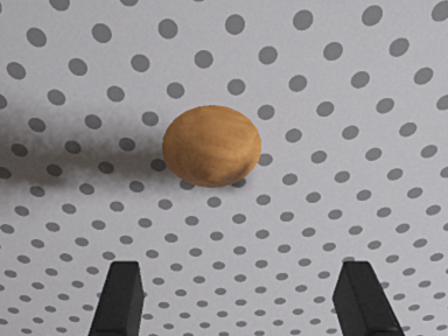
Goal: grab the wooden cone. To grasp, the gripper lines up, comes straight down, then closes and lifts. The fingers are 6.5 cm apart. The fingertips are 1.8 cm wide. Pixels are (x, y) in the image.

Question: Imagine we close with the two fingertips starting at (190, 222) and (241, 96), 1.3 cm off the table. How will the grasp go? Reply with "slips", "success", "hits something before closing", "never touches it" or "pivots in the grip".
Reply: slips
